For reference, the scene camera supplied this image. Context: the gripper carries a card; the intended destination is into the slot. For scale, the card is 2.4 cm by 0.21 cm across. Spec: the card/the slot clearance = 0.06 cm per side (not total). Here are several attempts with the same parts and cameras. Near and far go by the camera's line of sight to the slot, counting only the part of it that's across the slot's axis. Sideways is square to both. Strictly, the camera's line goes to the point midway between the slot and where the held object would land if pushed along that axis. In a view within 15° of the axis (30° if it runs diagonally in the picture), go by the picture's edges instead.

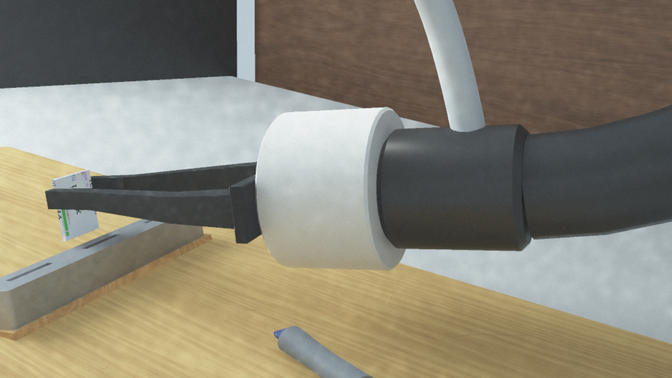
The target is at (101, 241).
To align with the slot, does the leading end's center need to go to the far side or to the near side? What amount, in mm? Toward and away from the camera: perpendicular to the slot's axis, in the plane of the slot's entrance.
near side, 8.8 mm
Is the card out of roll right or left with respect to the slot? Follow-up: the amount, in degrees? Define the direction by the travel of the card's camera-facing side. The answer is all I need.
0°
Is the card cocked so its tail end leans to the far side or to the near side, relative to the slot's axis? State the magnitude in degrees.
0°
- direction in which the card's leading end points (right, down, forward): [0.09, 0.97, 0.21]

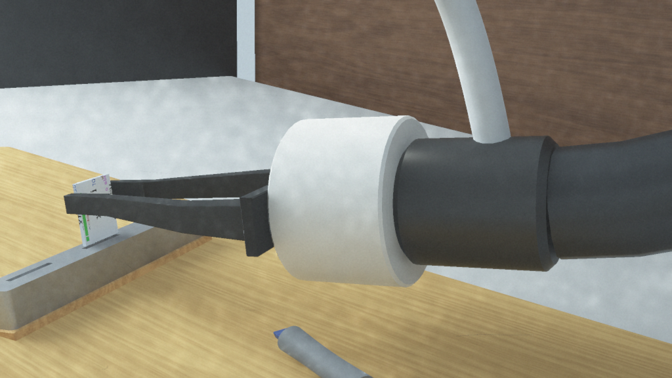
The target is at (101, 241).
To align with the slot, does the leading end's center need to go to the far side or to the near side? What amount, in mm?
0.0 mm
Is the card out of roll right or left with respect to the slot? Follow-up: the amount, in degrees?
0°
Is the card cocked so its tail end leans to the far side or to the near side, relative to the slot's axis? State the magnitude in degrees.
0°
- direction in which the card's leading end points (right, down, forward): [0.09, 0.97, 0.21]

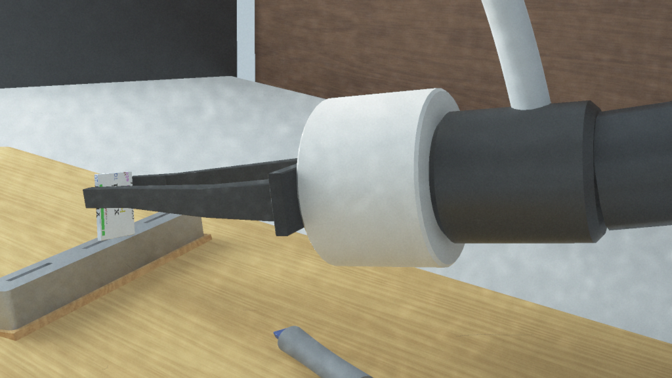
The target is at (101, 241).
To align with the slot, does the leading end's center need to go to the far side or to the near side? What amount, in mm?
far side, 17.0 mm
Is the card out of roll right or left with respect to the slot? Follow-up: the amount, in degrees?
0°
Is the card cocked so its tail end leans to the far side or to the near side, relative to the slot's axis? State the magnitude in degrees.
far side, 6°
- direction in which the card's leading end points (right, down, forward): [0.03, 1.00, 0.08]
